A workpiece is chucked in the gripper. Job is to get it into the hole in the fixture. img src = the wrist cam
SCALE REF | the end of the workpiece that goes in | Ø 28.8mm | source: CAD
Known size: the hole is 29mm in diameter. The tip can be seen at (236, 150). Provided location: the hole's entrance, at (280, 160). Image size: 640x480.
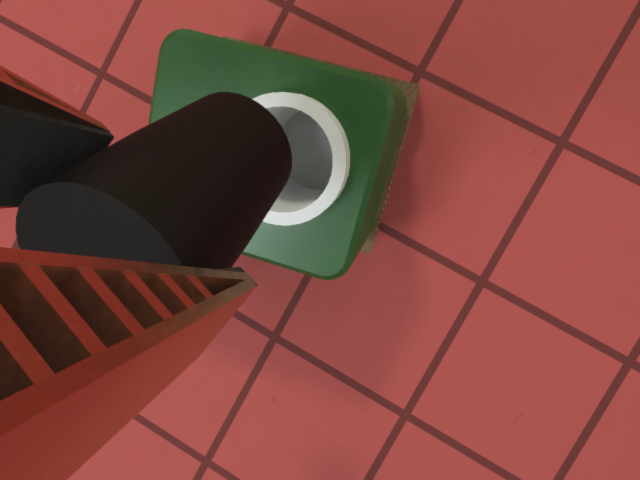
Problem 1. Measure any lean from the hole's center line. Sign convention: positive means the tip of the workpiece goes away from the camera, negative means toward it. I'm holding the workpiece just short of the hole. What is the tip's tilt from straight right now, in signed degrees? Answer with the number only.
-13

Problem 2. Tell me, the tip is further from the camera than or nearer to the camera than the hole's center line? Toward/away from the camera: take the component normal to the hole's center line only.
Nearer

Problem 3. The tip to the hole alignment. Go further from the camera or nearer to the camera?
Further
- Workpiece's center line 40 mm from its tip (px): (122, 254)
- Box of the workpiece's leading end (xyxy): [183, 92, 292, 202]
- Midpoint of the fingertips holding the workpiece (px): (147, 236)
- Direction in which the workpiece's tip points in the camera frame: [0.33, -0.54, 0.78]
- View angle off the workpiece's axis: 37 deg
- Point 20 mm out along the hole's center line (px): (256, 168)

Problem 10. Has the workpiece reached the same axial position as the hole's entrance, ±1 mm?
No
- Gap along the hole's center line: 33.2 mm
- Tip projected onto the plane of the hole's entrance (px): (281, 141)
